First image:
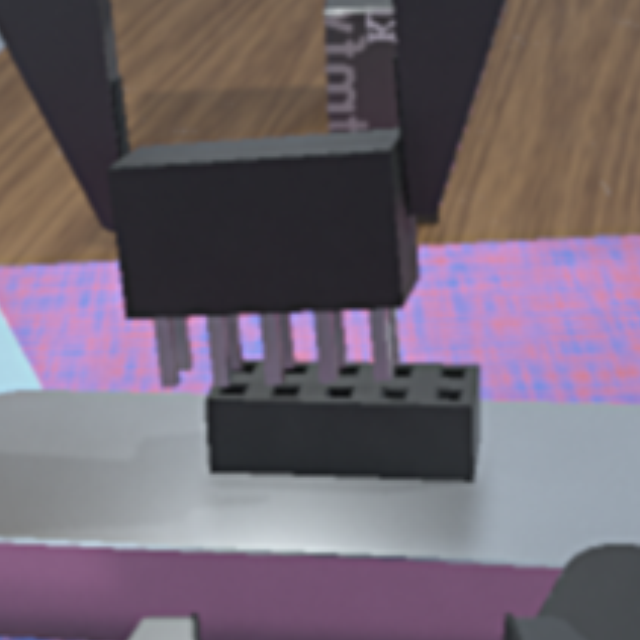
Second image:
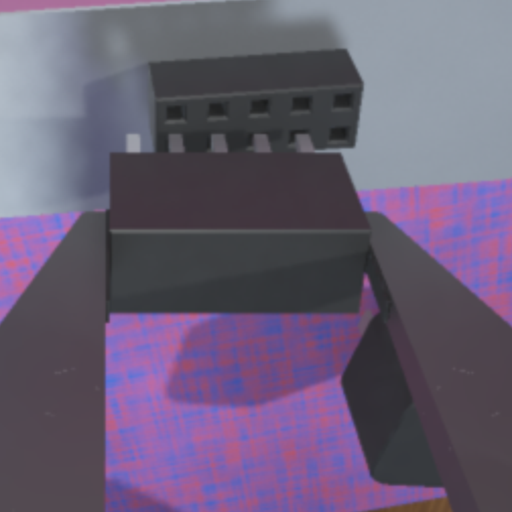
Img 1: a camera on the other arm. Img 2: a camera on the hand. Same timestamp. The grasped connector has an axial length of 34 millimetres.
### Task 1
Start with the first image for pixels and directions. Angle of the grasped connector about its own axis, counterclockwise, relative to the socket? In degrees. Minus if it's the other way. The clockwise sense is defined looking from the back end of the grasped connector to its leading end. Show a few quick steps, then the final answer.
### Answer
Across its leading end, its midline runs from (169,377) to (396,370)
Matched to the socket, that would run from (168,378) to (396,369)
So it's rolled about 2° clockwise
Final answer: -2
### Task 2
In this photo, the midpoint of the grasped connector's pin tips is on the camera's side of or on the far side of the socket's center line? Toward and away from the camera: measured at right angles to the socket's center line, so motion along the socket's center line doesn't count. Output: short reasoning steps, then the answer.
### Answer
The first image: leading end at (281,373), socket at (342,380)
The second image: leading end at (216,157), socket at (258,125)
Let g be the gap along the axis, d the offset away from the first image's camera, and s the offset to the right in the first image
s ≈ -9.2 mm
In the first image it looks 1.4 mm out along the axis: 0.91 g + 0.41 d + 0.01 s = 1.4
In the second image it looks 3.5 mm out along the axis: 0.64 g - 0.76 d + 0.1 s = 3.5
Solving: g = 3.1 mm, d = -3.2 mm
Final answer: Camera's side
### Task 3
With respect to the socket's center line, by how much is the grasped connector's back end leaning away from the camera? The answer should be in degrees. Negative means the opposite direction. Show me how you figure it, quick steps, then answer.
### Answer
If it were straight, the grasped connector would be seen about 66° from end-on
It's seen about 74° from end-on
Its back end leans 74 - 66 = 8° away from the camera, so its leading end points towards the camera
Final answer: 8
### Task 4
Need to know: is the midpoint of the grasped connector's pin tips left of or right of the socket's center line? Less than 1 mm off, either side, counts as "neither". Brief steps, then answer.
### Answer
Leading end at (281,373), socket at (342,380)
Gap along the axis ≈ 3.1 mm
Pushed straight in, it lands at (282,392)
Its miss has a component of 61.4 px left
Scale that way ≈ 6.71 px/mm
Offset = 61.4 / 6.71 = 9.2 mm
Final answer: Left
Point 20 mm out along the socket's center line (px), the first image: (337,257)
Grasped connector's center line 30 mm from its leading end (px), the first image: (261,177)
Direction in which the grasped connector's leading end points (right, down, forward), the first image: [0.12, 0.96, 0.24]
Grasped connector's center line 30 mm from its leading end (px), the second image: (234,256)
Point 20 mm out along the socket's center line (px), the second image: (281,195)
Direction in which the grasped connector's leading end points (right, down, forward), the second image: [0.00, -0.45, 0.89]
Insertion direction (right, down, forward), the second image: [-0.07, -0.56, 0.83]
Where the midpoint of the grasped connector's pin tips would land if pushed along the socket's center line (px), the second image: (213,147)
